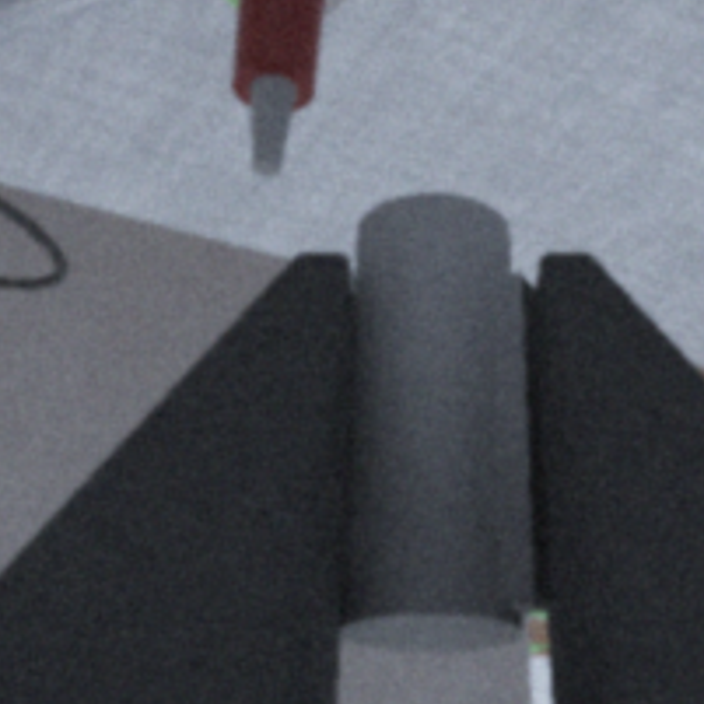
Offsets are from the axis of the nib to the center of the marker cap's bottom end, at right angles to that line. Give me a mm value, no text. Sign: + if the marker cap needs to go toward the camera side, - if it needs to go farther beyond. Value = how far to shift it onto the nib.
-5.5
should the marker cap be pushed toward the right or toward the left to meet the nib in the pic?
toward the left
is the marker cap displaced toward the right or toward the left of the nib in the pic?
toward the right
